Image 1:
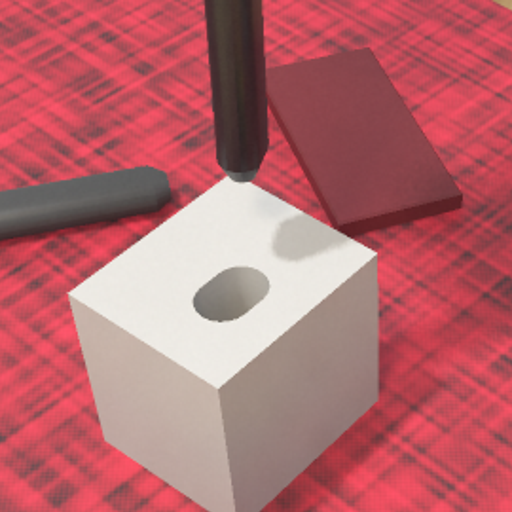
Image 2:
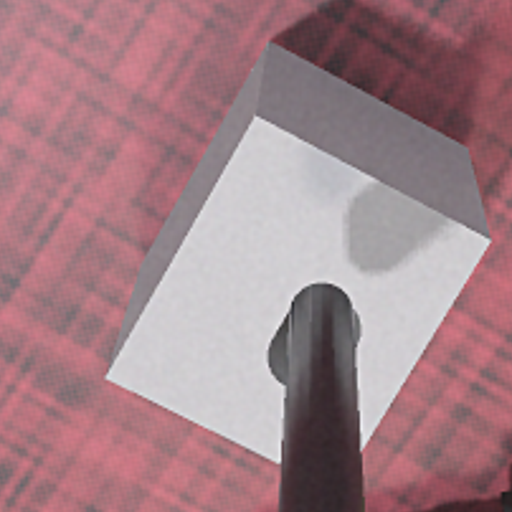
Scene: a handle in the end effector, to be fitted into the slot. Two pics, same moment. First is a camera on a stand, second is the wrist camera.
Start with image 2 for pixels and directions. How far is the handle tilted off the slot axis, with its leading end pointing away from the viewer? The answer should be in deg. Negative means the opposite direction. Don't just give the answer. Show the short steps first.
If it were straight, the handle would be seen about 24° from end-on
It's seen about 19° from end-on
Its back end leans 24 - 19 = 5° toward the viewer, so its leading end points away from the viewer
Final answer: 5
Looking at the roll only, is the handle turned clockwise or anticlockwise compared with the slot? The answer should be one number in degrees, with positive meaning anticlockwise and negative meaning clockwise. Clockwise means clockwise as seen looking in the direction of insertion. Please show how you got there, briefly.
Across its leading end, its midline runs from (302,320) to (339,320)
Matched to the slot, that would run from (304,311) to (337,328)
So it's rolled about 28° anticlockwise
Final answer: 28
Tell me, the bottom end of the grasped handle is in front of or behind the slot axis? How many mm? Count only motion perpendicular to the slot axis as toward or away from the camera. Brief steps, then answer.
Image 2: leading end at (321,320), slot at (314,343)
Image 1: leading end at (244,170), slot at (231,293)
Let g be the gap along the axis, d the offset away from image 2's camera, and s the offset to the right in image 2
s ≈ 0.9 mm
In image 2 it looks -3.0 mm out along the axis: 0.42 g + 0.91 d = -3.0
In image 1 it looks 22.1 mm out along the axis: 0.72 g - 0.65 d - 0.24 s = 22.1
Solving: g = 19.8 mm, d = -12.4 mm
Final answer: In front, 12.4 mm
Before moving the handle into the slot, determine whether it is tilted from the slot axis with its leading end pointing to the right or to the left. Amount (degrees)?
0 deg
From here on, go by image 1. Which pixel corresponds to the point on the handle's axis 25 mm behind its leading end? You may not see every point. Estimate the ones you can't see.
(236,48)
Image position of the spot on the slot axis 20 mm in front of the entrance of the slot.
(221,213)
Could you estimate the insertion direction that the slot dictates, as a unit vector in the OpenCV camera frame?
[-0.03, 0.63, 0.78]
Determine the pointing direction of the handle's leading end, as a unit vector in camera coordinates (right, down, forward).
[-0.05, 0.68, 0.73]
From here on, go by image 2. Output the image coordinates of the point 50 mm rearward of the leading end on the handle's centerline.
(321,486)
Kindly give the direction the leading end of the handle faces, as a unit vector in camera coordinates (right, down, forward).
[-0.06, -0.17, 0.98]
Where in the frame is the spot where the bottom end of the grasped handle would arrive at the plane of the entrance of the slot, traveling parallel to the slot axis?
(322,263)
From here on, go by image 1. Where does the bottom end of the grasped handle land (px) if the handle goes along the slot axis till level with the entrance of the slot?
(252,250)
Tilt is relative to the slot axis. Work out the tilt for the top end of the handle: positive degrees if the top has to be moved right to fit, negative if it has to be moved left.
-2°
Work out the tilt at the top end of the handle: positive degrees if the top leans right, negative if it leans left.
+2°
